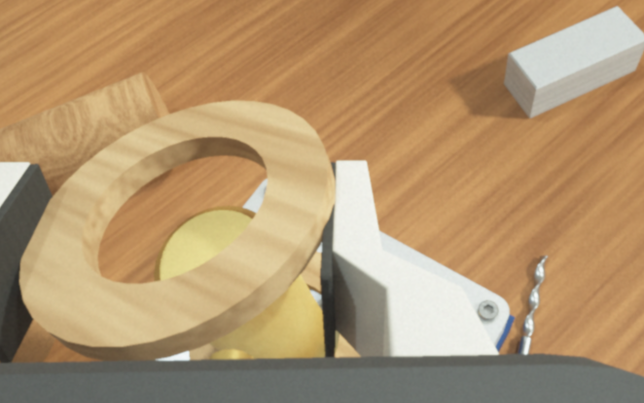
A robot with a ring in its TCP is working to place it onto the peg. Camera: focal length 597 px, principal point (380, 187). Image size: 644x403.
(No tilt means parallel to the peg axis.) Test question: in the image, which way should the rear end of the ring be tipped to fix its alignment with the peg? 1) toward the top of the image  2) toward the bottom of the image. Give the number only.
2
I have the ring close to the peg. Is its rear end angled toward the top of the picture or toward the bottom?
Top
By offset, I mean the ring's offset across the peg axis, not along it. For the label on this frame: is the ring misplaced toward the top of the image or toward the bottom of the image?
Top
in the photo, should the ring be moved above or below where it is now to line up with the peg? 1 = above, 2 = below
2
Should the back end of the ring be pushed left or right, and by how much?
Right, 8°
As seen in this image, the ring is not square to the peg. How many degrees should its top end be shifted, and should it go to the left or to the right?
8 degrees, to the right
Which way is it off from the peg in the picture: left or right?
Right
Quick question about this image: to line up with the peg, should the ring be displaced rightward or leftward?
It should be displaced leftward.
